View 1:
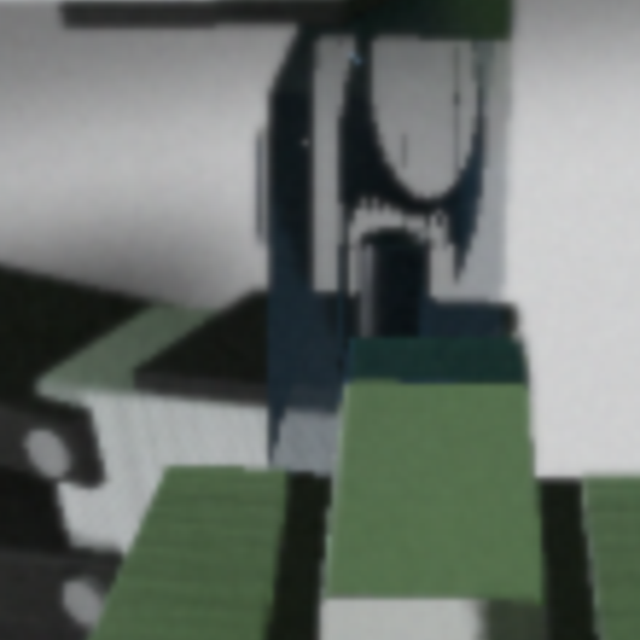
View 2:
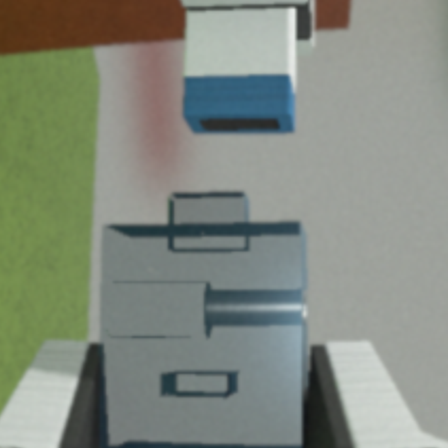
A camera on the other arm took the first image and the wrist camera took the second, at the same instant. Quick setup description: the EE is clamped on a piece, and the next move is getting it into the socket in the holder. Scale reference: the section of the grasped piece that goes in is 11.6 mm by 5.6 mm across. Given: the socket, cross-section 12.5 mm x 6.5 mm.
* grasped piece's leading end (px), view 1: (379, 325)
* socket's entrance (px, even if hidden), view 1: (435, 461)
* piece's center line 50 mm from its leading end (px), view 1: (419, 112)
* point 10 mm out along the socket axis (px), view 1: (436, 393)
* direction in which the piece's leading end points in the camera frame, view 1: [-0.05, 0.18, -0.98]
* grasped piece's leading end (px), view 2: (209, 194)
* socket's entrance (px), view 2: (239, 124)
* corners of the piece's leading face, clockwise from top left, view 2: (169, 192), (243, 190), (247, 196), (176, 198)
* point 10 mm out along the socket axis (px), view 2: (238, 186)
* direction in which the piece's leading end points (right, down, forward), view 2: [0.01, -0.97, 0.22]
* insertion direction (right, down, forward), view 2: [0.04, -0.97, 0.26]
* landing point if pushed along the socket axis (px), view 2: (211, 117)
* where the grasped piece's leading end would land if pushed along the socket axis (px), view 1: (373, 404)
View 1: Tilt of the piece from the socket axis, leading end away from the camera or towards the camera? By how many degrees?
towards, 1°
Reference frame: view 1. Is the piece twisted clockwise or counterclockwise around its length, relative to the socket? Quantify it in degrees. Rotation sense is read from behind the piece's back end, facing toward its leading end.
counterclockwise, 1°
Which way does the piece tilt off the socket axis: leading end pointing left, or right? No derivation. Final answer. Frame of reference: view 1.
left
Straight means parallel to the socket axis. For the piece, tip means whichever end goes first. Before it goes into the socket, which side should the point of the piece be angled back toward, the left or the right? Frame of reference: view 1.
It should be angled back toward the right.
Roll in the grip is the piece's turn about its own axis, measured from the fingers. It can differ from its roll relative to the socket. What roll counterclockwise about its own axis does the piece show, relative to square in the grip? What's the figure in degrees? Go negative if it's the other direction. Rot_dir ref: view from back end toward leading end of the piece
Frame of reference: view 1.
+10
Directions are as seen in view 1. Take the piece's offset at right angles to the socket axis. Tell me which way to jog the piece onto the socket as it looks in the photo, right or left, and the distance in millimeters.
Right, 4 millimeters
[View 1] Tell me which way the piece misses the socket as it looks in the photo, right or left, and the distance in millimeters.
Left, 4 millimeters
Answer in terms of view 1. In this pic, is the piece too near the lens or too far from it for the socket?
Too near
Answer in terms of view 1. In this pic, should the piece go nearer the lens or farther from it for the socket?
Farther
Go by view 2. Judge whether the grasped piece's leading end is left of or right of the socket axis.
left
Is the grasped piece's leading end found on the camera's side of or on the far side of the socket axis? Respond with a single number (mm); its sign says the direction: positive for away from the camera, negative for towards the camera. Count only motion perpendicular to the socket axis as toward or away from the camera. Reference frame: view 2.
-3
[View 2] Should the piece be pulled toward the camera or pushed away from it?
pushed
